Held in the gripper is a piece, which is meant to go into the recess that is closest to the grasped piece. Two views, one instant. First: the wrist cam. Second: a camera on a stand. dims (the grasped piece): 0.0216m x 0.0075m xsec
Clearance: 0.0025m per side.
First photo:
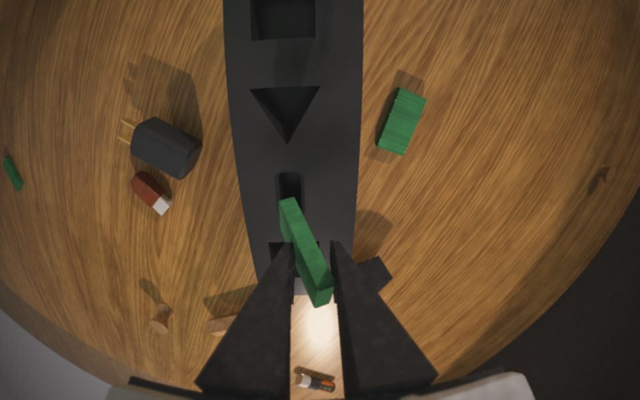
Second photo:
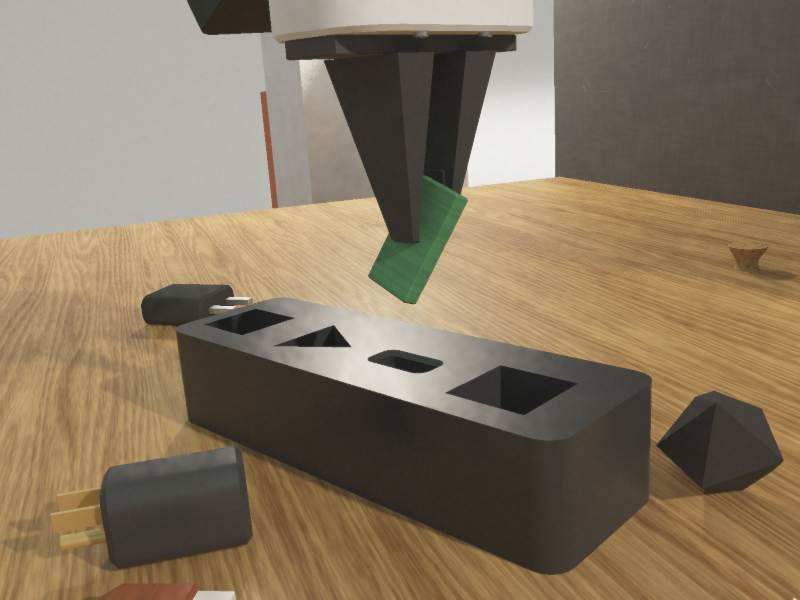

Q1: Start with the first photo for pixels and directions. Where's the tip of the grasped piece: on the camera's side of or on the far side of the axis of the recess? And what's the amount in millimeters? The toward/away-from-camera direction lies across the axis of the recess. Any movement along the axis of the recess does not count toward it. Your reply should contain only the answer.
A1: camera's side, 5.1 mm

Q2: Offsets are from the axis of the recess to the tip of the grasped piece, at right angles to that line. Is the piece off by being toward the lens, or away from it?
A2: Toward the lens, 5.1 mm.

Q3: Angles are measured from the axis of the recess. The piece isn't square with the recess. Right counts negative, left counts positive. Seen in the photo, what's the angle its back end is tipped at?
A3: -24.2°

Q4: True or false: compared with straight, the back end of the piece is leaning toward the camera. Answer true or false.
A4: false
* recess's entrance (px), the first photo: (290, 195)
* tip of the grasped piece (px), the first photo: (286, 213)
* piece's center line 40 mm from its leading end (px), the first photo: (320, 289)
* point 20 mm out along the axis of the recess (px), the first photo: (287, 214)
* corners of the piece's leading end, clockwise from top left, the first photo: (279, 200), (292, 197), (292, 223), (281, 227)
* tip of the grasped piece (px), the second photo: (390, 291)
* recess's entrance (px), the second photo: (404, 361)
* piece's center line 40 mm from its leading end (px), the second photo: (438, 195)
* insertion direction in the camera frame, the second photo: [0.06, 0.96, 0.26]
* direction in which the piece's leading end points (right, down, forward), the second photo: [-0.44, 0.87, 0.21]
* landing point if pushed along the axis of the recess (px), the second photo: (395, 358)
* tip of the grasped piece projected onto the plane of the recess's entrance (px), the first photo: (289, 187)
